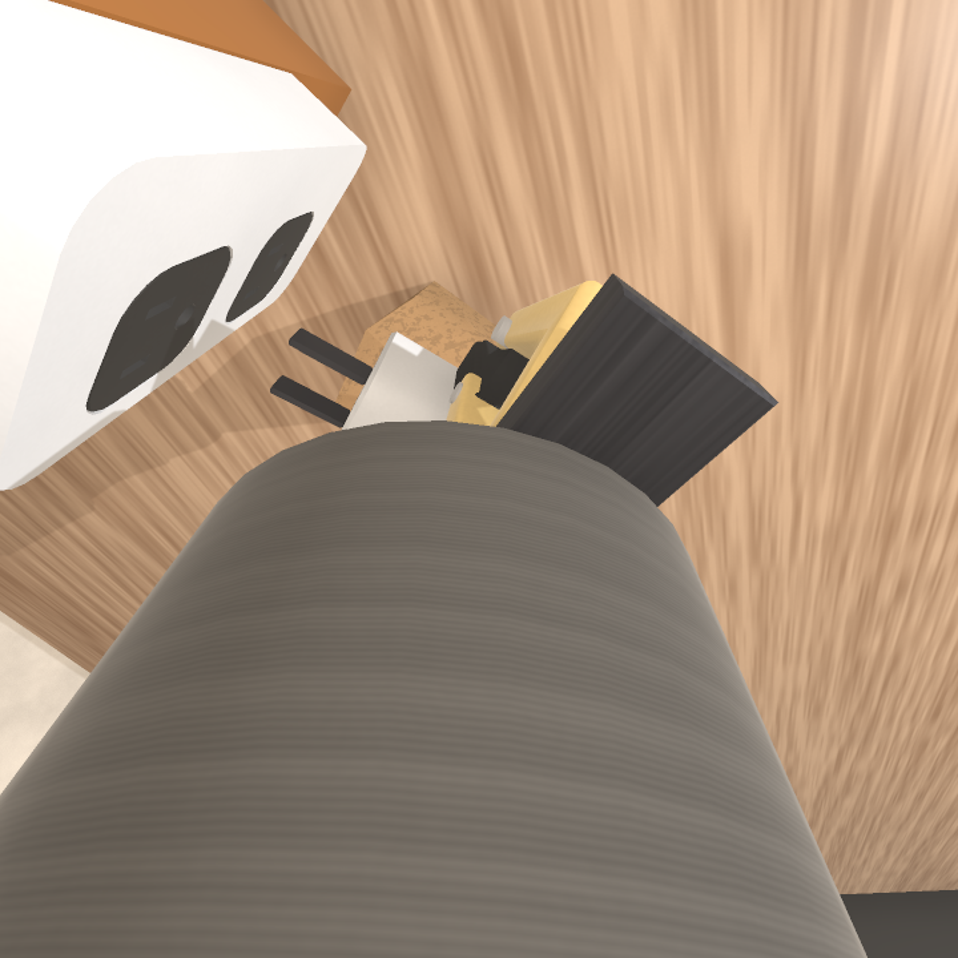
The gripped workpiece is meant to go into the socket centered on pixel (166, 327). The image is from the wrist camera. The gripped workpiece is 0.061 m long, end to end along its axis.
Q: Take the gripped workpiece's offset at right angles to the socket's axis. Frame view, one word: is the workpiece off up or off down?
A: up

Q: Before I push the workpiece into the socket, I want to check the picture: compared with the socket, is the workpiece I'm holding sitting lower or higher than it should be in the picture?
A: higher

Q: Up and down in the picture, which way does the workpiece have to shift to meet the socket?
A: Down

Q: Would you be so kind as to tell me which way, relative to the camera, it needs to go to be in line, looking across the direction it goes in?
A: Toward the camera

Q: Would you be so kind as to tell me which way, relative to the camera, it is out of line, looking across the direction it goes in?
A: Away from the camera

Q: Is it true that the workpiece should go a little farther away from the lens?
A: No

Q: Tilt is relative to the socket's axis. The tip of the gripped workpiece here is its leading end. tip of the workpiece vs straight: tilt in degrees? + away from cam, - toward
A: +4°

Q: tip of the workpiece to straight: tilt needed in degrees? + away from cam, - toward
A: -4°

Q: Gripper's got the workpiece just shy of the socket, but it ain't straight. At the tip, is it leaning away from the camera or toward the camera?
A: Away

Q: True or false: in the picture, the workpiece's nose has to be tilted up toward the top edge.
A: True

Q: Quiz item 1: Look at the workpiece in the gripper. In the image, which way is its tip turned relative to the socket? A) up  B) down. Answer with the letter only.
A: B

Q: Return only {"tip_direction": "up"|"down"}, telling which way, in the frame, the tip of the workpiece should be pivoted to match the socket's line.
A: {"tip_direction": "up"}
